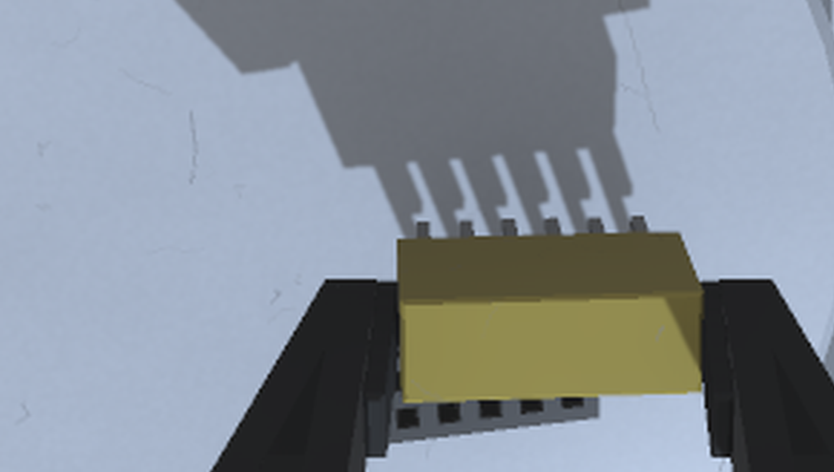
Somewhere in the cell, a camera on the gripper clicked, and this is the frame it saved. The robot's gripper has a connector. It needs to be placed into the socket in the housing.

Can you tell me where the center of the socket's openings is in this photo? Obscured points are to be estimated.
(467, 391)

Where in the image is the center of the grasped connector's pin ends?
(530, 244)

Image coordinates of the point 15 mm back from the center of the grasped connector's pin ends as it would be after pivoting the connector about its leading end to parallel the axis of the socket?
(553, 323)

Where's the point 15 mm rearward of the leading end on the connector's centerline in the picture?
(544, 311)

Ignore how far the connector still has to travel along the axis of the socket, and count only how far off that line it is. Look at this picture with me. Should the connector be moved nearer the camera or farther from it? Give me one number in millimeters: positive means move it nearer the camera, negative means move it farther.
-12 mm

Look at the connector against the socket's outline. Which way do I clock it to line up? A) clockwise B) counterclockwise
B

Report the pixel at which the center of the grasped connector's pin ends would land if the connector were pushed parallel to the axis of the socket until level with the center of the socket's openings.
(529, 241)

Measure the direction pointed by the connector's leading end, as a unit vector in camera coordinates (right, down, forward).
[-0.08, -0.29, 0.95]

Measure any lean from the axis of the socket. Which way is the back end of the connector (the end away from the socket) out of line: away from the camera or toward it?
Toward it

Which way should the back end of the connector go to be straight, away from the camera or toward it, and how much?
Away from the camera, 4 degrees.

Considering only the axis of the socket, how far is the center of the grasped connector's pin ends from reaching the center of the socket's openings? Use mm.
1 mm
